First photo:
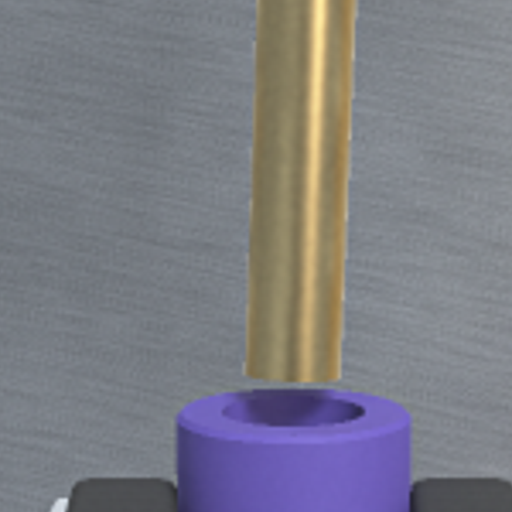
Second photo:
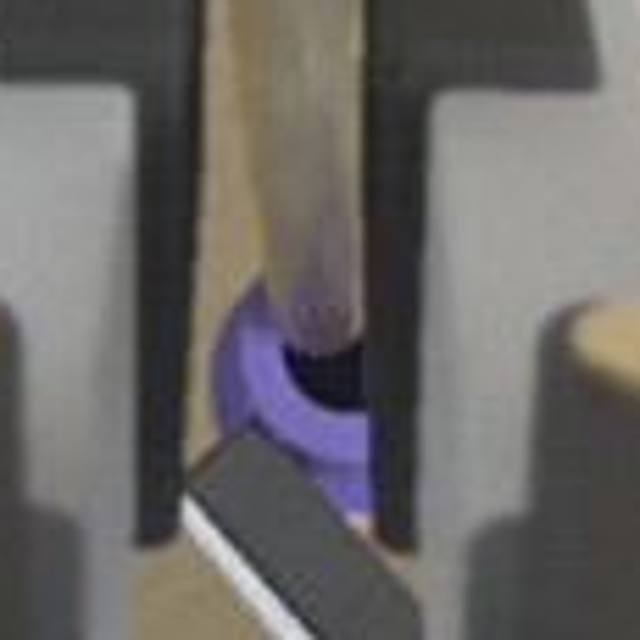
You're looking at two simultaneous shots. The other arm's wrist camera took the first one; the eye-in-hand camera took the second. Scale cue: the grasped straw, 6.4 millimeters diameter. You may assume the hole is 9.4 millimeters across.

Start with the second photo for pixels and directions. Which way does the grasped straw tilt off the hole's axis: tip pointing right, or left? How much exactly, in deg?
1° right

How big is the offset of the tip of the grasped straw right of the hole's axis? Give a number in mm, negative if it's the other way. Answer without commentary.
-2

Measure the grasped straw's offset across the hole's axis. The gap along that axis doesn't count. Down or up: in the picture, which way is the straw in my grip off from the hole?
up

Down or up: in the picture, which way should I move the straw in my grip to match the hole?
down

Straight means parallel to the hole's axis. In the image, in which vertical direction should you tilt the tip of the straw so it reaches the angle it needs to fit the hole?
Up

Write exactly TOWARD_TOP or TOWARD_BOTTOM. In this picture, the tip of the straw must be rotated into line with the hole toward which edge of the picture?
TOWARD_TOP
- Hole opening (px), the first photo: (293, 411)
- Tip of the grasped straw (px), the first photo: (292, 376)
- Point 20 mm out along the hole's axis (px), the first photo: (293, 94)
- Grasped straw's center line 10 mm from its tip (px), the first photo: (298, 222)
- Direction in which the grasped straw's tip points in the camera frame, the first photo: [-0.04, 0.97, 0.24]
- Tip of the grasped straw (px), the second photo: (318, 307)
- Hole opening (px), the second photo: (351, 344)
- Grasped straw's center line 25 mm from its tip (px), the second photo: (312, 233)
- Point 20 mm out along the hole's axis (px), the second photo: (358, 318)
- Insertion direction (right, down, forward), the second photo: [0.02, 0.14, 0.99]
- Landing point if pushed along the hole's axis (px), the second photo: (318, 309)
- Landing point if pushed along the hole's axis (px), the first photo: (292, 400)
